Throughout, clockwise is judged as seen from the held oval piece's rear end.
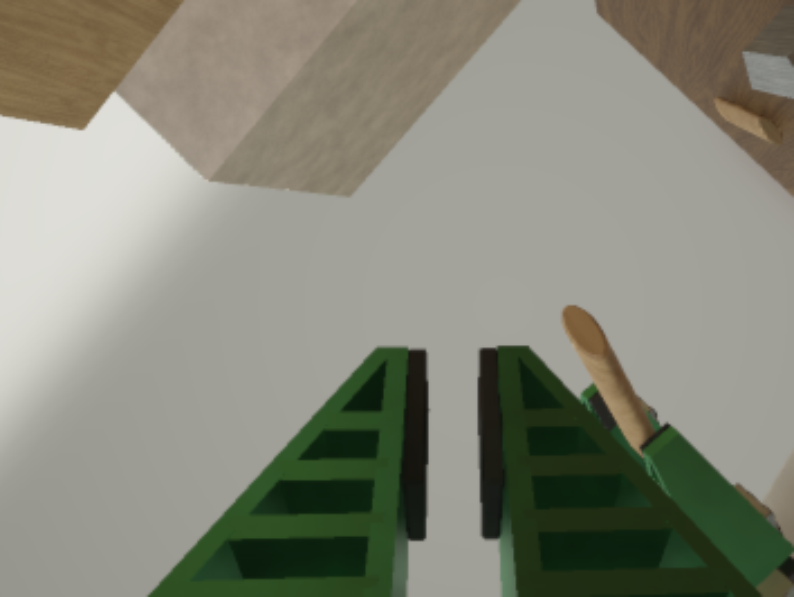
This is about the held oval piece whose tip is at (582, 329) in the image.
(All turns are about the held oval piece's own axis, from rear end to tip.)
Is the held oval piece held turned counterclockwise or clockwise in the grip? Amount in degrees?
11° counterclockwise
